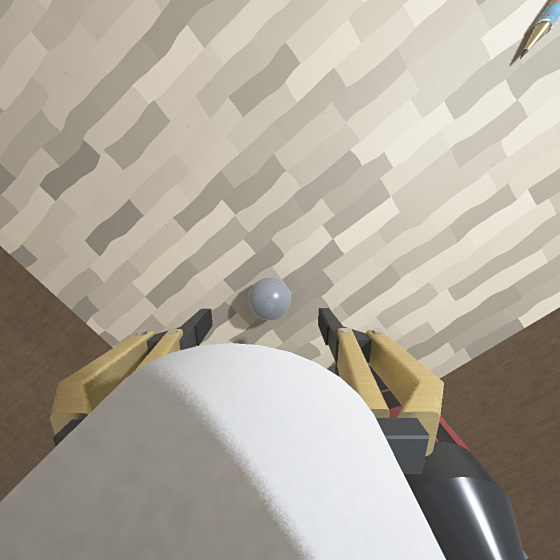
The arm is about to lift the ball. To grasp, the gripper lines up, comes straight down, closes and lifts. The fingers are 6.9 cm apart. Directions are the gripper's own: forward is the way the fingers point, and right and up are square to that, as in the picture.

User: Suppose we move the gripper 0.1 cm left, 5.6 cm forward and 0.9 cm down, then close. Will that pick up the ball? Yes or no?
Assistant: Yes
